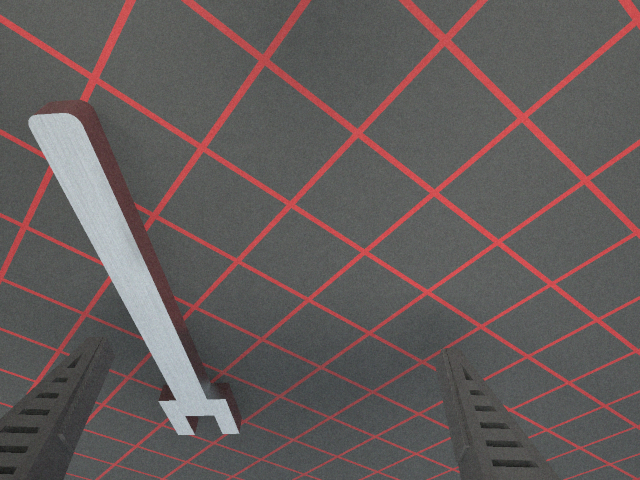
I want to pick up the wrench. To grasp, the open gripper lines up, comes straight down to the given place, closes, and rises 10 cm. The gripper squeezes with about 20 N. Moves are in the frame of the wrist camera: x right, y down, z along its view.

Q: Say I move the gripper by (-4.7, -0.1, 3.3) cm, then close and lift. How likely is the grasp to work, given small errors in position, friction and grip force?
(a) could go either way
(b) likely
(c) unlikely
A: b

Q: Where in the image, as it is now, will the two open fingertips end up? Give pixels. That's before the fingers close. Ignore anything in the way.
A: (26, 321) and (286, 329)

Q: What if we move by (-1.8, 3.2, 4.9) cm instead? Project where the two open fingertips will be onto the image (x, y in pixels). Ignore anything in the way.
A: (125, 397) and (361, 404)
